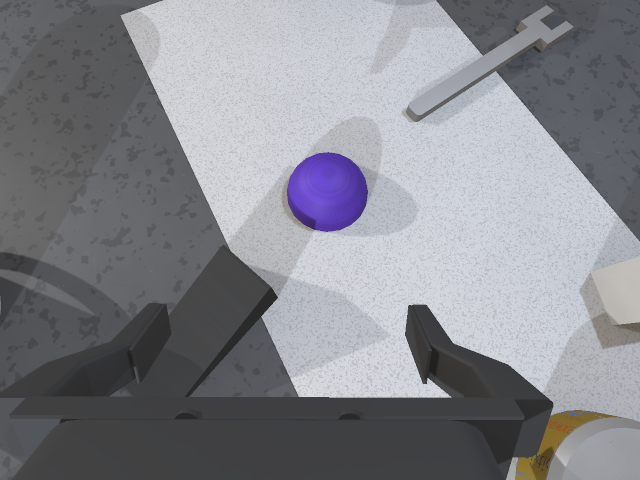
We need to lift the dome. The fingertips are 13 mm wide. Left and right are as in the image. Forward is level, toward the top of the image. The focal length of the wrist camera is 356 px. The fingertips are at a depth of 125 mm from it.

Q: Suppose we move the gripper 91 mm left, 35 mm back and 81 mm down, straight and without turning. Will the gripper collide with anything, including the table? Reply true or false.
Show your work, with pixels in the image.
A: Path of the gripper's tip: (288, 319) to (127, 402)
Height above the table: 101 mm to 20 mm
Nothing is in the way.
Answer: false

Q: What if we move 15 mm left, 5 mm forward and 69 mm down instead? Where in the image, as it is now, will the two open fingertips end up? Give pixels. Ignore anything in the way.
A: (193, 323) and (347, 323)

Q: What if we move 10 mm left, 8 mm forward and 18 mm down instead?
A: (165, 303) and (371, 304)
